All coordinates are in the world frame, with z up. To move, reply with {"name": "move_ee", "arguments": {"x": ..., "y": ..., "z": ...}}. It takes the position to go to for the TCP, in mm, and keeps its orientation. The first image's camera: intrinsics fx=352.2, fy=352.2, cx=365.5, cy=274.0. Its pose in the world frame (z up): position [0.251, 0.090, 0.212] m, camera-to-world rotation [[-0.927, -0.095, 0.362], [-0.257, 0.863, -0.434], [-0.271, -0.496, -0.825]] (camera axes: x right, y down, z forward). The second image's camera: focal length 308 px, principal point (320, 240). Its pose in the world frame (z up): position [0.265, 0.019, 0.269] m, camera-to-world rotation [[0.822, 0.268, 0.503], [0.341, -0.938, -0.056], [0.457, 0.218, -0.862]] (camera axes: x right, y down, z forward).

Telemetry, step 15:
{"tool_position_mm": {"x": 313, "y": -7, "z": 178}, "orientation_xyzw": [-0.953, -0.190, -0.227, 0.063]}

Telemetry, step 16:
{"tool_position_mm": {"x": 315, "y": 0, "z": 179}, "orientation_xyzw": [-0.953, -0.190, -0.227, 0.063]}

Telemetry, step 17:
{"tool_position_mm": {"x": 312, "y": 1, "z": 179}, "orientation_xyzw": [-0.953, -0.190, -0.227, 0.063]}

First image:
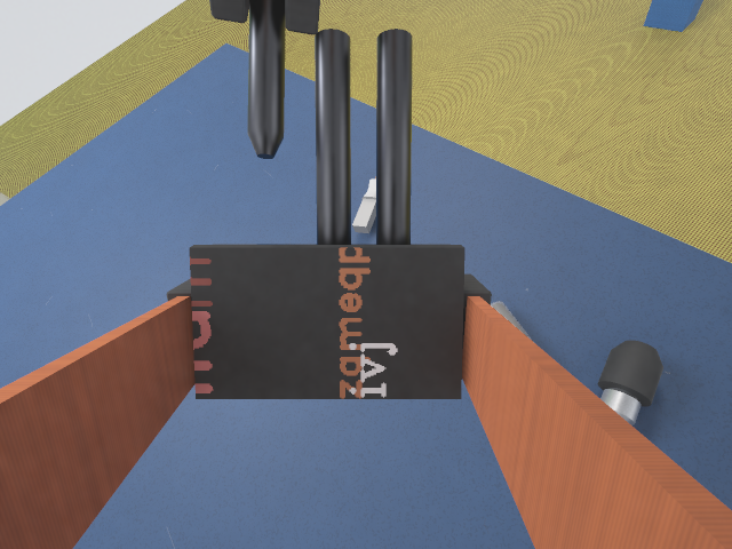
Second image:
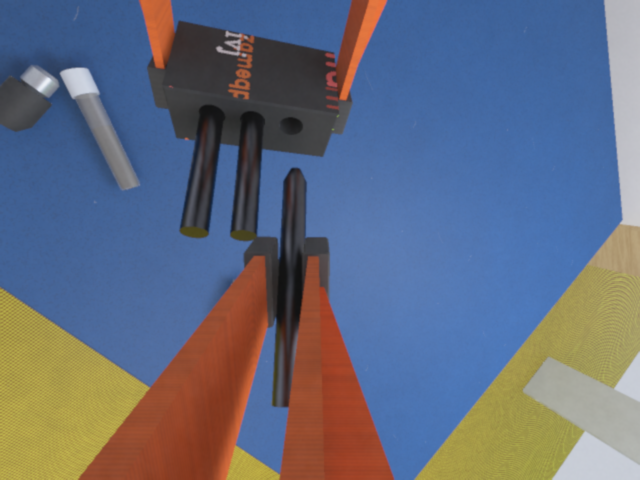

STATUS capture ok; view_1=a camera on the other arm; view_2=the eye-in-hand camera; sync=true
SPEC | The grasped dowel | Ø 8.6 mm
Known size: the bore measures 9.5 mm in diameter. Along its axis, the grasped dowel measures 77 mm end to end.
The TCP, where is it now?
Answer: {"x": 312, "y": 1, "z": 179}
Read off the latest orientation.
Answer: [-0.953, -0.190, -0.227, 0.063]
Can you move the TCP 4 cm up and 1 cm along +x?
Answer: {"name": "move_ee", "arguments": {"x": 322, "y": 1, "z": 219}}
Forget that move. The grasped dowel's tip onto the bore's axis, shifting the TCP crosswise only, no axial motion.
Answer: {"name": "move_ee", "arguments": {"x": 311, "y": 0, "z": 178}}
